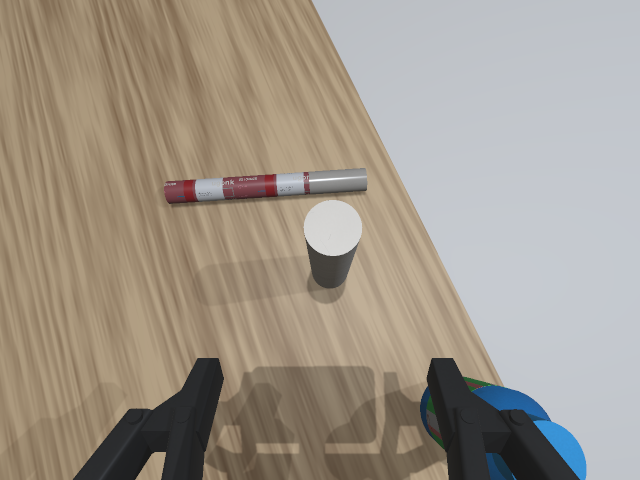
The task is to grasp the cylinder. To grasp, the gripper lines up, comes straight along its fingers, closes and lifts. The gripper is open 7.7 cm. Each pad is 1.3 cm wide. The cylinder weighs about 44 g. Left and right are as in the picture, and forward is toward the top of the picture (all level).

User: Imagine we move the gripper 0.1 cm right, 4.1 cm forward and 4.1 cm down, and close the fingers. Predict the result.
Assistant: A finger catches its edge, and pushes it aside.
